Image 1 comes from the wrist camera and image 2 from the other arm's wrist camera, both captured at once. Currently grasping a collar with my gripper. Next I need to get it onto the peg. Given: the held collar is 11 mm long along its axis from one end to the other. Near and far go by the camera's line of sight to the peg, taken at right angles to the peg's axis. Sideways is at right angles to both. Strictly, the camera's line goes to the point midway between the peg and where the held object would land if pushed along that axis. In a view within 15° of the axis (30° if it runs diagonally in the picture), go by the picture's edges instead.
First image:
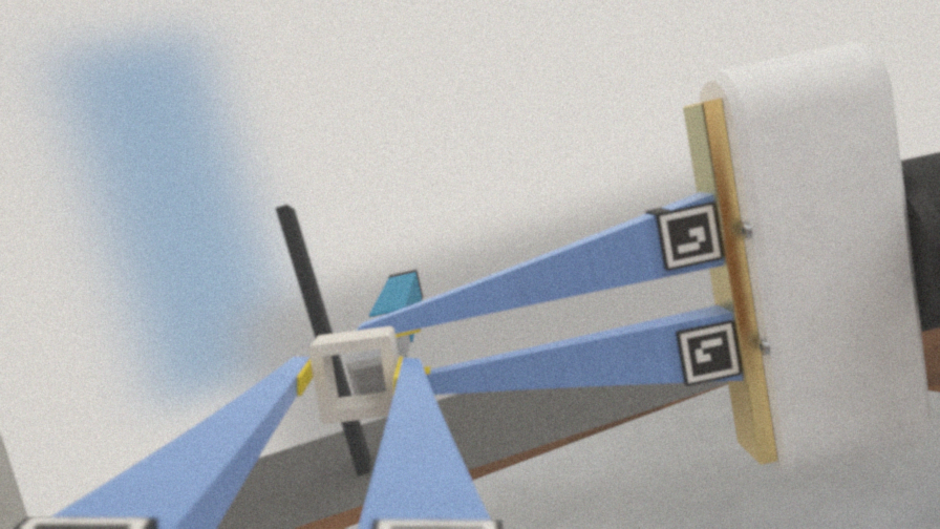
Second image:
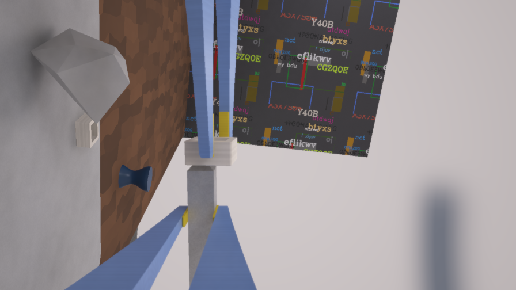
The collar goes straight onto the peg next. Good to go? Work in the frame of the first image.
Not yet. Twist the collar 4.8° counterclockwise, as seen from its back end. Shift the collar 4.0 mm right and 2.8 mm to the far side. Then guide it straight on.
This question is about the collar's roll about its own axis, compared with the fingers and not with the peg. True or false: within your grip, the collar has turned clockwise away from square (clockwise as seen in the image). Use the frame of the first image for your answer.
False
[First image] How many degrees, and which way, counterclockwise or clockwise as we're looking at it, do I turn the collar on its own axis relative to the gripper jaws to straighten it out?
8.3 degrees clockwise
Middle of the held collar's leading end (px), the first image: (360, 368)
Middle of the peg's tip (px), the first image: (371, 381)
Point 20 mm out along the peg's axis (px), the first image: (362, 407)
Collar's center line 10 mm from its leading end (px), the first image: (355, 379)
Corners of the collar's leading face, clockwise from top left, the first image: (316, 335), (393, 325), (404, 400), (328, 410)
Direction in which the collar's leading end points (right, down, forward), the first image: [-0.02, -0.15, 0.99]
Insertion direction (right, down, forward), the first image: [-0.02, -0.15, 0.99]
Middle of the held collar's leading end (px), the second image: (212, 161)
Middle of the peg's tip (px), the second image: (201, 164)
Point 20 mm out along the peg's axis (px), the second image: (201, 120)
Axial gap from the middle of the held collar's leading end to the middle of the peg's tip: 1.1 mm
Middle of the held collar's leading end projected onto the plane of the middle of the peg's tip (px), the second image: (212, 164)
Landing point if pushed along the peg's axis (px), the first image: (361, 367)
